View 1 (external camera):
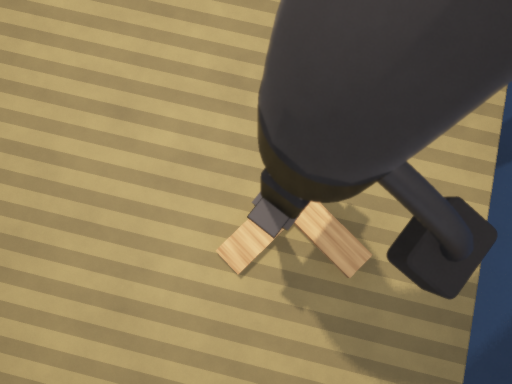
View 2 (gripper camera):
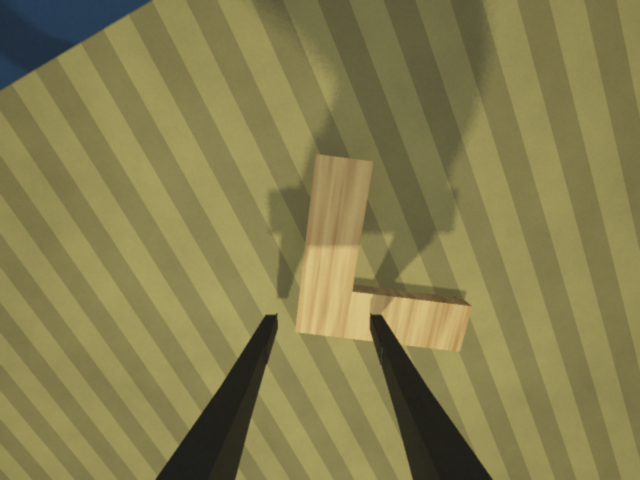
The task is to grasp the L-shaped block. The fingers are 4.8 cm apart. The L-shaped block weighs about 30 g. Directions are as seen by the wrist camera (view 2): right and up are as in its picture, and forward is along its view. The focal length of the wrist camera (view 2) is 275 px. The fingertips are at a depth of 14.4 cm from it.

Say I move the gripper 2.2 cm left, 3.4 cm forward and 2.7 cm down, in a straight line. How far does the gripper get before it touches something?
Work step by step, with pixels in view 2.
Path of the gripper's tip: [323, 320] to [288, 347]
Height above the table: 1.9 cm to -0.7 cm
After 1.5 cm, a finger hits the L-shaped block at [354, 337].
Answer: About 1.5 cm
